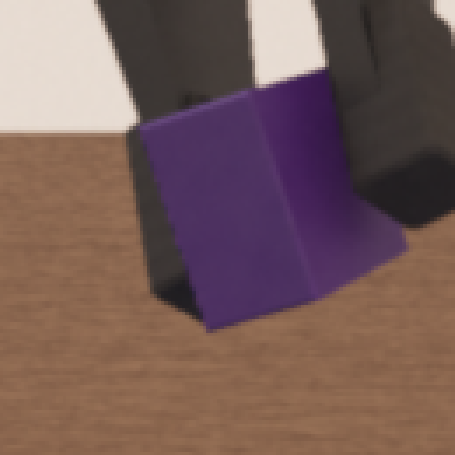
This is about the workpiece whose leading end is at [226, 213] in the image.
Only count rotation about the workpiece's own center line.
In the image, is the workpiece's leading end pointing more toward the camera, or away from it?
toward
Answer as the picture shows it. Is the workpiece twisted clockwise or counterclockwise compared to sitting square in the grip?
clockwise
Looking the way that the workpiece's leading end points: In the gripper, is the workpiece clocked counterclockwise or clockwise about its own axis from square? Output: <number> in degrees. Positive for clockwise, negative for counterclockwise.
-9
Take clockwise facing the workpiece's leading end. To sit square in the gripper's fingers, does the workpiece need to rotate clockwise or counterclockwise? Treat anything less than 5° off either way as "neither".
counterclockwise
